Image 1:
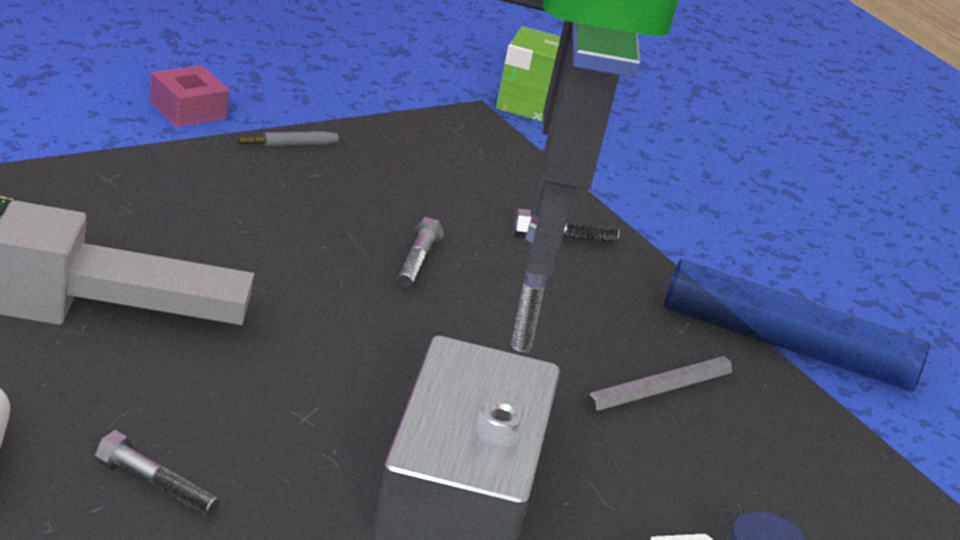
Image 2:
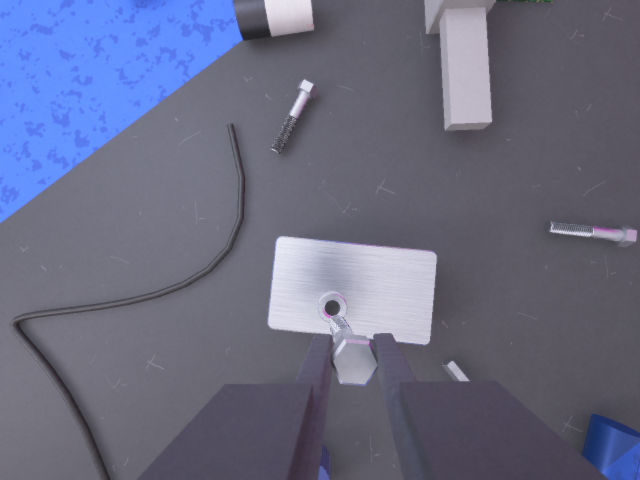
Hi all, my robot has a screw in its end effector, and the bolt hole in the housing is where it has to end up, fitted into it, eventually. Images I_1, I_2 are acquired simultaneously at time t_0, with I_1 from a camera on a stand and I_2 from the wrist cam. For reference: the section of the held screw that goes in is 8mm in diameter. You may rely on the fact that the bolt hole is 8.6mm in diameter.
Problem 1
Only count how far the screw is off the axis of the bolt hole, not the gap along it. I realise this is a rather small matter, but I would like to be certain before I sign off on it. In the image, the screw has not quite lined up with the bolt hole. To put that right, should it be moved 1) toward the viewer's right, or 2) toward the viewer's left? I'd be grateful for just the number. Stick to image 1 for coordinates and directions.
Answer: 2
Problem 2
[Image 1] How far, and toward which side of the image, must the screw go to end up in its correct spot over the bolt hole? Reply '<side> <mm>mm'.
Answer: left 1.4mm
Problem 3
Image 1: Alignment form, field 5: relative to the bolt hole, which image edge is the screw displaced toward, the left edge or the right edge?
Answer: Right edge
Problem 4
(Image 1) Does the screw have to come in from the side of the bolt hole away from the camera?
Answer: Yes
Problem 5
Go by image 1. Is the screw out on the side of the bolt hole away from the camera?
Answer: Yes
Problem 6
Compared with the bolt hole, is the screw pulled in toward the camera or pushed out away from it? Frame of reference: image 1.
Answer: Pushed out
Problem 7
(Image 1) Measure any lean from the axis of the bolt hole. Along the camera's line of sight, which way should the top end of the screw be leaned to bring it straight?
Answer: Toward the camera
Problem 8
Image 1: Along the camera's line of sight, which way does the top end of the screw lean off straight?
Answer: Away from the camera
